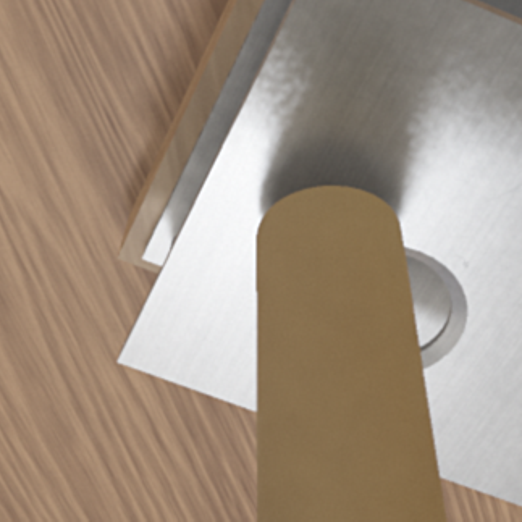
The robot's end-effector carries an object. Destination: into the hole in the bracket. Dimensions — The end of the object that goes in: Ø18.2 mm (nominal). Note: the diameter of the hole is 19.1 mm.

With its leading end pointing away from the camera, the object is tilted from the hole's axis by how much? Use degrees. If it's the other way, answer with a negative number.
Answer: -11
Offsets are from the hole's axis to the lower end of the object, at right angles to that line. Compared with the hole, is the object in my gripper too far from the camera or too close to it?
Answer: It's too close to the camera.
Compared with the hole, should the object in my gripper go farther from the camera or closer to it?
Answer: It should go farther from the camera.
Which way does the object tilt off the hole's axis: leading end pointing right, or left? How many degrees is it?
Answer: Left, 2°
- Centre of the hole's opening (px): (380, 313)
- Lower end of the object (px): (328, 238)
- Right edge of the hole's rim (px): (452, 311)
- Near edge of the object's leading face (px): (325, 186)
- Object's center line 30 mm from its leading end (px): (346, 462)
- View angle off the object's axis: 48°
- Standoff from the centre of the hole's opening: 4 mm
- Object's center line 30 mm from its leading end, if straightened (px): (331, 425)
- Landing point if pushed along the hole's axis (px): (328, 218)
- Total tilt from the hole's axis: 11°
